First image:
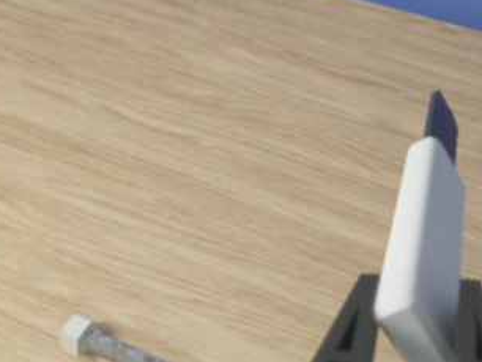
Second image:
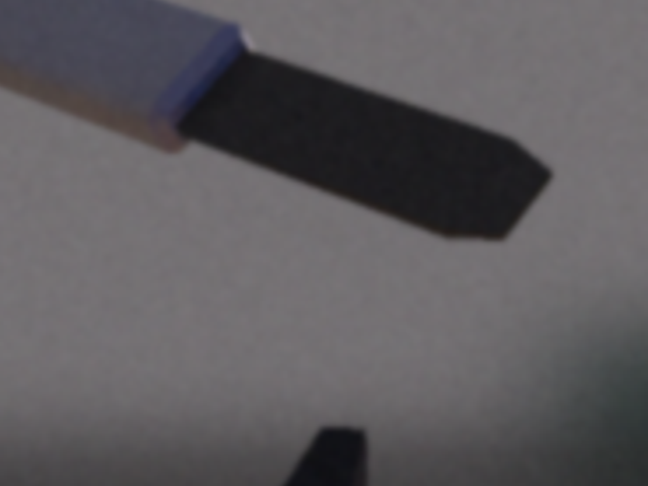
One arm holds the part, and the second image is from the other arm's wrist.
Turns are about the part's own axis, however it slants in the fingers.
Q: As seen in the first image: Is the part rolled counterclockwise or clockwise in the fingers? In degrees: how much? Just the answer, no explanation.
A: 31° counterclockwise

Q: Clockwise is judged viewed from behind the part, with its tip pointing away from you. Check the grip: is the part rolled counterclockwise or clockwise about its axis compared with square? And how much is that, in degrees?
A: 31° counterclockwise
